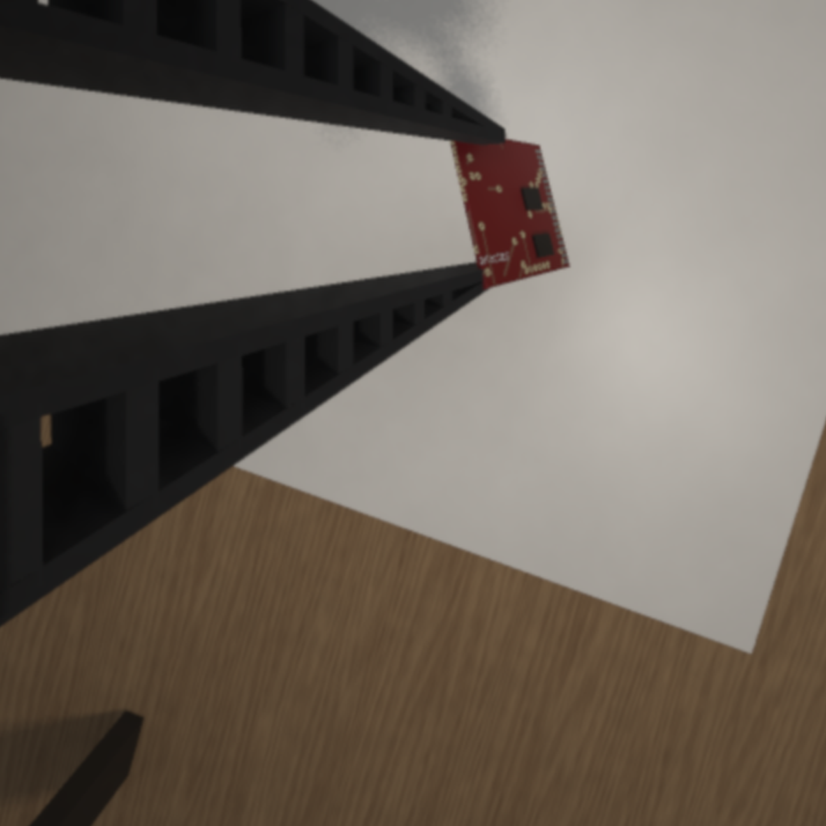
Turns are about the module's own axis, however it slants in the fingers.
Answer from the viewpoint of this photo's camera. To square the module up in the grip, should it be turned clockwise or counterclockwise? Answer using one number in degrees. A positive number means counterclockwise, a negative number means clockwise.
-16
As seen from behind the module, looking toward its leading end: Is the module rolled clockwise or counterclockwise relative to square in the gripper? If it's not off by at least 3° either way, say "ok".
Counterclockwise
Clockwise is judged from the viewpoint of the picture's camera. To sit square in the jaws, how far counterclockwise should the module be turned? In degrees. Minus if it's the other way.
-16
